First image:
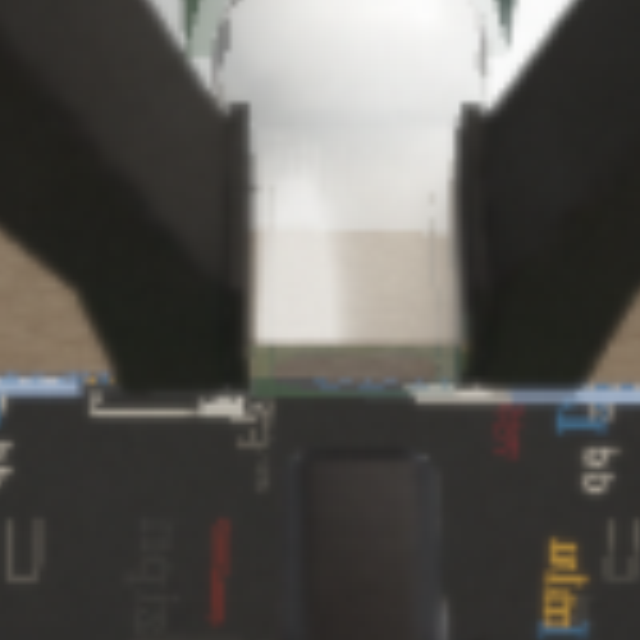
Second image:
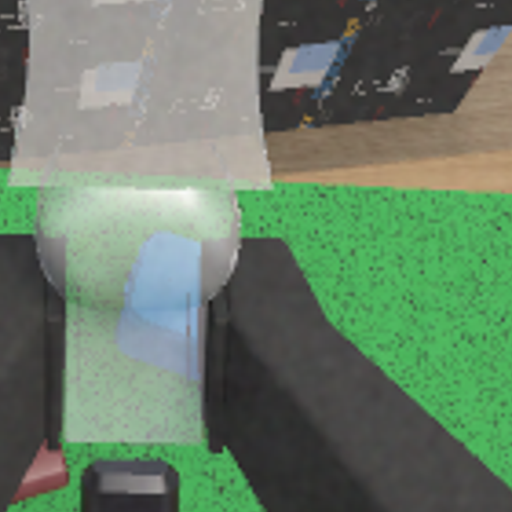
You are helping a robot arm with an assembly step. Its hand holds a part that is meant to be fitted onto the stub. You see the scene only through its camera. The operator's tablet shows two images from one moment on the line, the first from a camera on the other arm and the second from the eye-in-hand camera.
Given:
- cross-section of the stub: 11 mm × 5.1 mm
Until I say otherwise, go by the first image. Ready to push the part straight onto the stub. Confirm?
Yes. It's lined up and straight, so guide it straight on.
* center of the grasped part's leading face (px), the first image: (355, 372)
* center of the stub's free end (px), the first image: (357, 455)
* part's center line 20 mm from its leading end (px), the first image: (351, 126)
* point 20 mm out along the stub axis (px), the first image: (352, 198)
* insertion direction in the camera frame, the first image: [0.01, 0.83, -0.56]
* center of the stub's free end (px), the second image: (130, 466)
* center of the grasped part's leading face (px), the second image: (132, 417)
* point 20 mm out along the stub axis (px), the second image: (134, 302)
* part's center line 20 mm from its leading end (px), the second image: (136, 249)
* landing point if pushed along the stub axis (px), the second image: (130, 466)
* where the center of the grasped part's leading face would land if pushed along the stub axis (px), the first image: (357, 455)
